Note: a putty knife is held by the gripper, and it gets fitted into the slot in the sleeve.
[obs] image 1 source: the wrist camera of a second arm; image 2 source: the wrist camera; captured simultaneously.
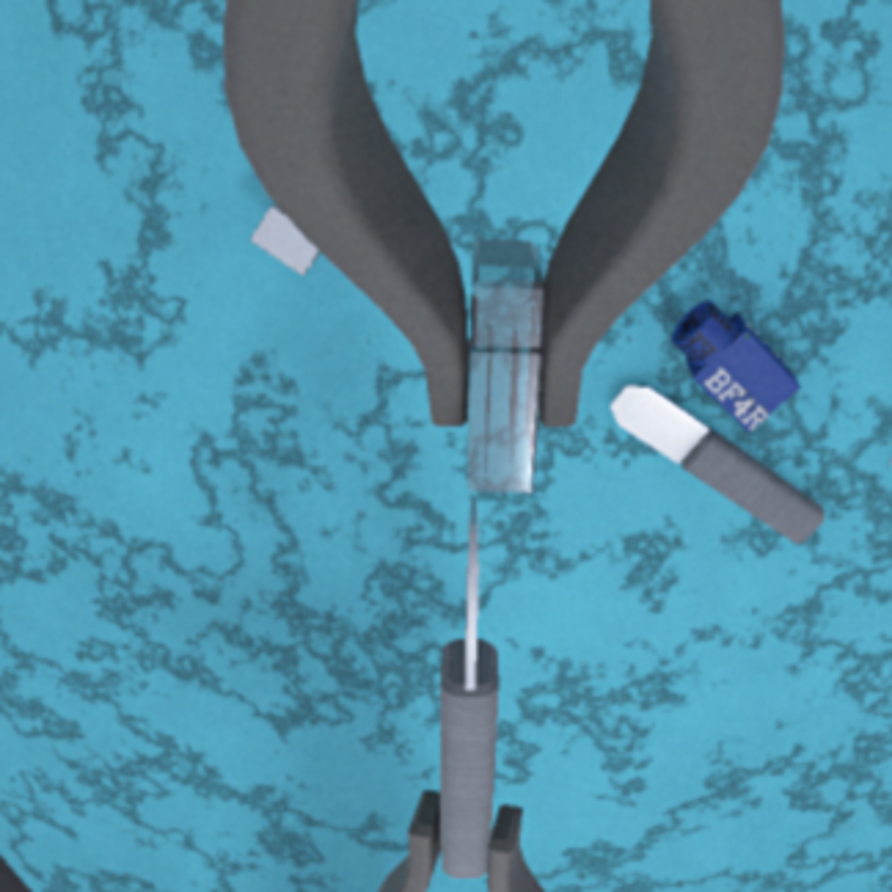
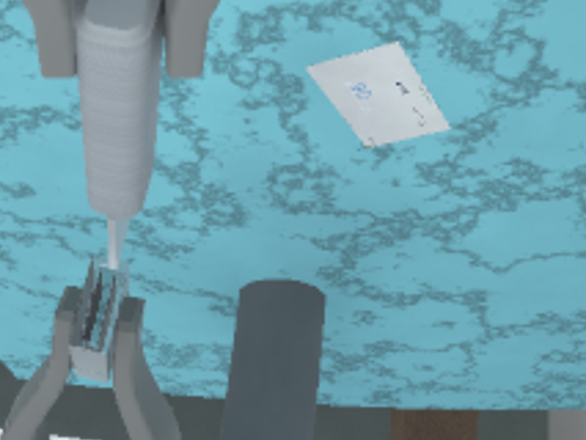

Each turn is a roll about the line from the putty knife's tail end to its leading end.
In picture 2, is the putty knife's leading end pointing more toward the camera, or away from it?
away
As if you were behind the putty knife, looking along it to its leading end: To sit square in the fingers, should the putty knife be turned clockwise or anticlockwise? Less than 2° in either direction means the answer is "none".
anticlockwise
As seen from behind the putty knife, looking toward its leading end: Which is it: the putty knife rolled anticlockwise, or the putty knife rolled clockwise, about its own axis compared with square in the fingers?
clockwise
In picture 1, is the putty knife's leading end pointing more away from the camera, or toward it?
toward
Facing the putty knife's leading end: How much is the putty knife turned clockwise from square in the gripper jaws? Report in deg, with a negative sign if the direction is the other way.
-14
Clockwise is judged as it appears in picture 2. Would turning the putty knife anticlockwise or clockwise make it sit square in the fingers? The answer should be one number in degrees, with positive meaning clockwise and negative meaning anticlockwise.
-14
